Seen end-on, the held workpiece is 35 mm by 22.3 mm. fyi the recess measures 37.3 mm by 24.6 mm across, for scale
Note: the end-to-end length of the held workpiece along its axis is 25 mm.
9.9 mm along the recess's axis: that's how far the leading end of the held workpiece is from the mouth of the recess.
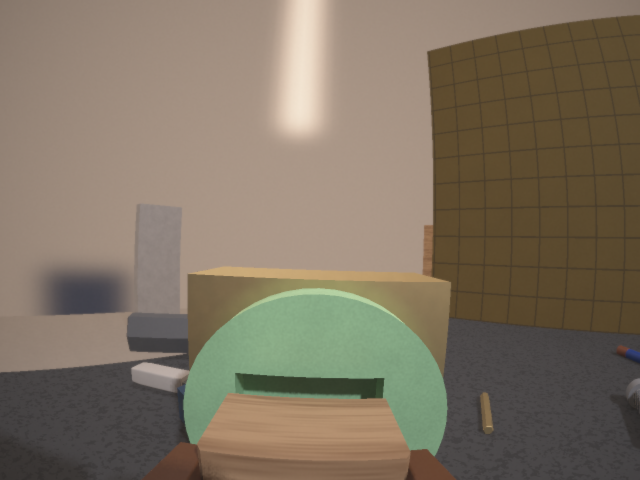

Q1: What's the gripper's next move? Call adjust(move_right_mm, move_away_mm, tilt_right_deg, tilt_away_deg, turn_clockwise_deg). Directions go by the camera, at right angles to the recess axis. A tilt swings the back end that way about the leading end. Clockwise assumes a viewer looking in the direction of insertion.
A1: adjust(0.3, 0.1, 0, 0, 0)
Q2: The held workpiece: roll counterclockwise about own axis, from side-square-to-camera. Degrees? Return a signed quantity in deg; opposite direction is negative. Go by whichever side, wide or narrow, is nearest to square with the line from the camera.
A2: 2
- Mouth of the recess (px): (308, 420)
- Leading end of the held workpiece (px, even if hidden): (305, 439)
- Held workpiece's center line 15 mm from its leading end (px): (303, 475)
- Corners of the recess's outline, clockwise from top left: (234, 372), (384, 378), (376, 459), (238, 454)
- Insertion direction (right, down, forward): [0.00, 0.02, 1.00]
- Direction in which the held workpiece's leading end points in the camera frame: [-0.01, 0.02, 1.00]
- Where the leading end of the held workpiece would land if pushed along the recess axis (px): (307, 420)
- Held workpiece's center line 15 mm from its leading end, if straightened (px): (303, 475)
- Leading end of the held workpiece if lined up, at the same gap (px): (307, 439)
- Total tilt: 0°
